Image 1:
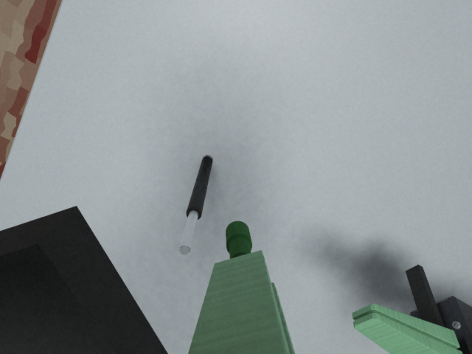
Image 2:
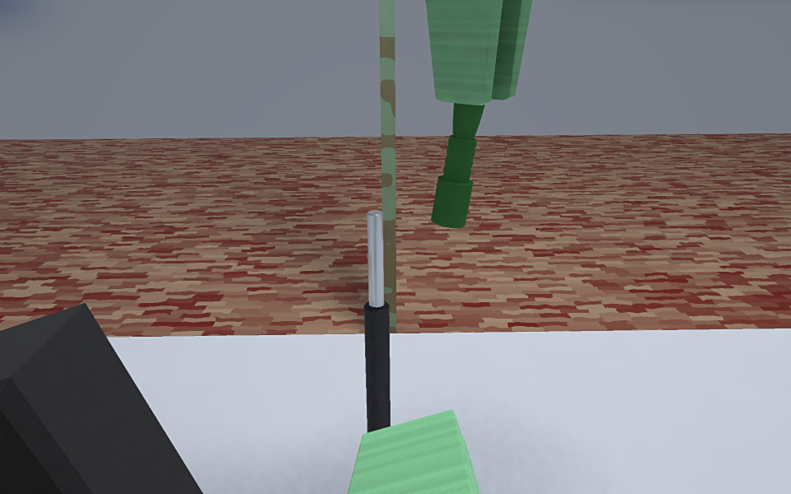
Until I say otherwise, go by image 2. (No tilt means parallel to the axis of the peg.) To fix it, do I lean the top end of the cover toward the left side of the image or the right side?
Left side

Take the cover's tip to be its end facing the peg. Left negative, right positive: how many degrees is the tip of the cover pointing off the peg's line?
-8°

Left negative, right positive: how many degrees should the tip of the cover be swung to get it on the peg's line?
8°

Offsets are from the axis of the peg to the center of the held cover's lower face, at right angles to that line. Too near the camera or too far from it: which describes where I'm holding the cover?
Too near the camera.

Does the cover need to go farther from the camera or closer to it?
Farther from the camera, by 15.7 mm.

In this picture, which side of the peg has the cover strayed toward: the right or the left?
It has strayed toward the right.

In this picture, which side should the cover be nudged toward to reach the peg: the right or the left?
It should be nudged toward the left.

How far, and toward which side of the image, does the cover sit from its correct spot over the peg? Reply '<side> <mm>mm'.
right 25.5mm

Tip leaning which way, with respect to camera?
Toward the camera.

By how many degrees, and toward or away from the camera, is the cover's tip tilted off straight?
2 degrees, toward the camera.

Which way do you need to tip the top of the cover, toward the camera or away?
toward
